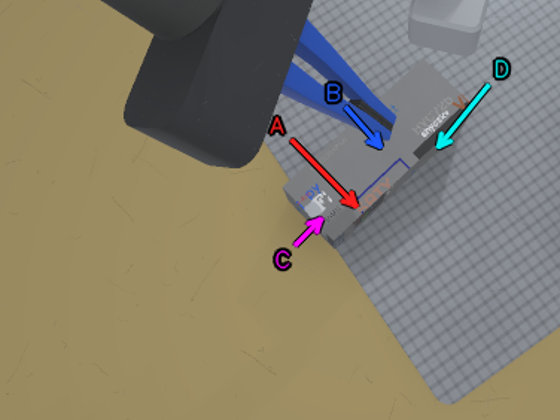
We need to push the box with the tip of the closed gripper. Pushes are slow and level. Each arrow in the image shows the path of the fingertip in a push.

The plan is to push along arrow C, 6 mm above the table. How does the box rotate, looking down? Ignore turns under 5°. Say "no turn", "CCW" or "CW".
no turn
